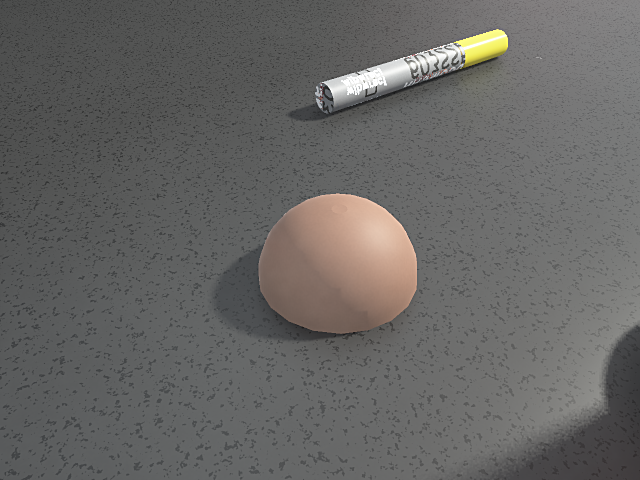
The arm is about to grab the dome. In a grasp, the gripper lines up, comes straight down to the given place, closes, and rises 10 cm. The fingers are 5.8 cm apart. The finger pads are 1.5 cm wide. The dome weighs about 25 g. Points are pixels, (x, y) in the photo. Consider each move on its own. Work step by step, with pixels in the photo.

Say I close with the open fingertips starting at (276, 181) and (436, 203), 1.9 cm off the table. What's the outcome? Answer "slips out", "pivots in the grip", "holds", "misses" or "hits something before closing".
Way in: clear.
The fingers overlap it by 0.4 cm from their tips.
They meet a corner or a slope.
That's too steep for friction to hold.
Answer: slips out

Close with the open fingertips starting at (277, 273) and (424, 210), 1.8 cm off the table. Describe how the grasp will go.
Way in: clear.
The fingers overlap it by 1.0 cm from their tips.
They meet a corner or a slope.
That's too steep for friction to hold.
Answer: It slips out of the fingers as they lift.
